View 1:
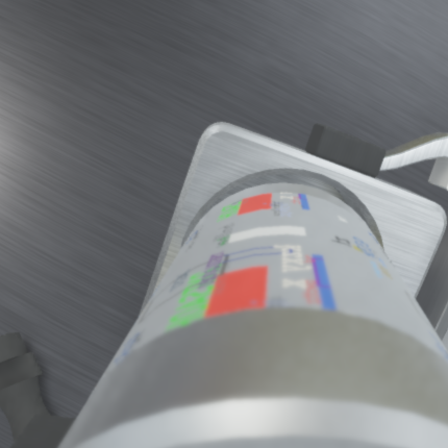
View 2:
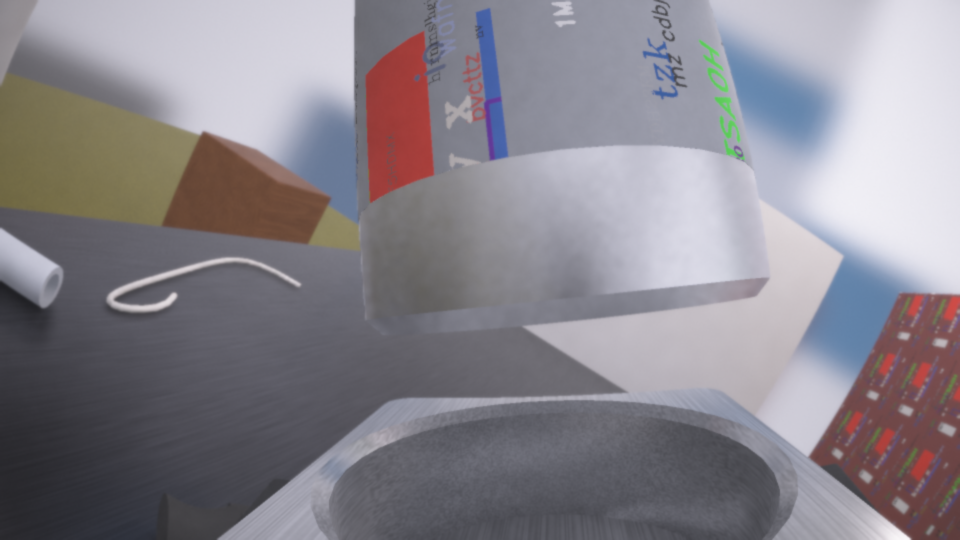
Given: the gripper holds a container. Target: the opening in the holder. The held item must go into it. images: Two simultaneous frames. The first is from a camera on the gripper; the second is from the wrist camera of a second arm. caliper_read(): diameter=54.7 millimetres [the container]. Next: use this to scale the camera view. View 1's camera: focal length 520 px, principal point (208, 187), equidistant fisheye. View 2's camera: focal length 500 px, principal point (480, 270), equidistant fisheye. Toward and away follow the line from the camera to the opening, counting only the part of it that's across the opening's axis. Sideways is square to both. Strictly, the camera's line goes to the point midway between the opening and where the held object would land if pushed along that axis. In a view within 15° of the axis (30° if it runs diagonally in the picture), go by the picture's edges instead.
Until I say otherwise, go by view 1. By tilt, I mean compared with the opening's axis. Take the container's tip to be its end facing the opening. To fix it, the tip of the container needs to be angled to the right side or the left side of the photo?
It needs to be angled to the left side.
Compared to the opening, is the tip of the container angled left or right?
Right.
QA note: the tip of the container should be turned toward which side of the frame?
Left
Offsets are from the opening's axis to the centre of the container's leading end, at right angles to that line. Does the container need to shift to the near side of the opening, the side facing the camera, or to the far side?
far
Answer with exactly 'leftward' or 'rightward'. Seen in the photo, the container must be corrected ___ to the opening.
rightward
